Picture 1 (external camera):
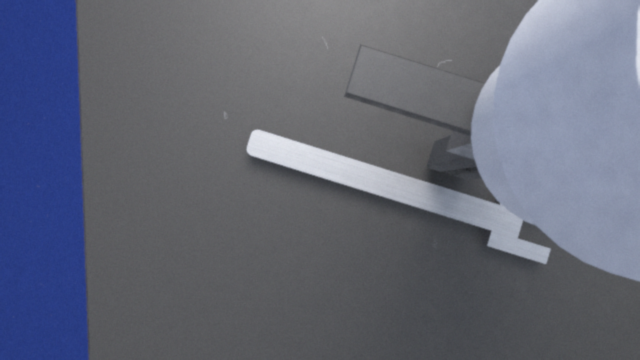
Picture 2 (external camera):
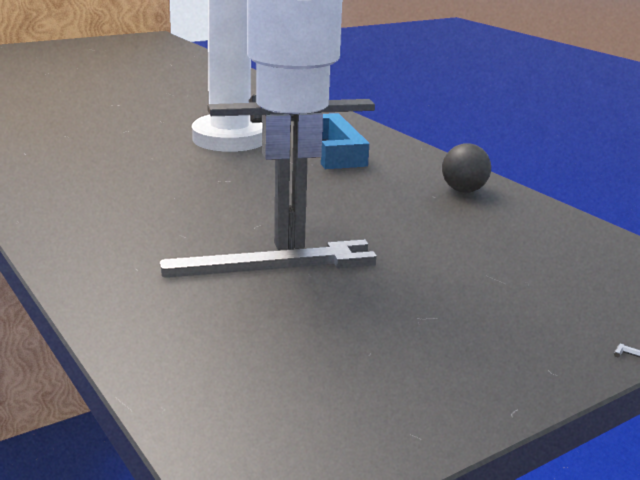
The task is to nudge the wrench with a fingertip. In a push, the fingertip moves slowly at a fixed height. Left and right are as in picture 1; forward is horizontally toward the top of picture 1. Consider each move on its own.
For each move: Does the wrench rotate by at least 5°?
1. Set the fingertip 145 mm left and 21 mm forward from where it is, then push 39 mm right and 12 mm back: No
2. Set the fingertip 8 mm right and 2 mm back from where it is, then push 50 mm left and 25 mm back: No
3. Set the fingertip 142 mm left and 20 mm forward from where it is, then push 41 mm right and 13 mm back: No
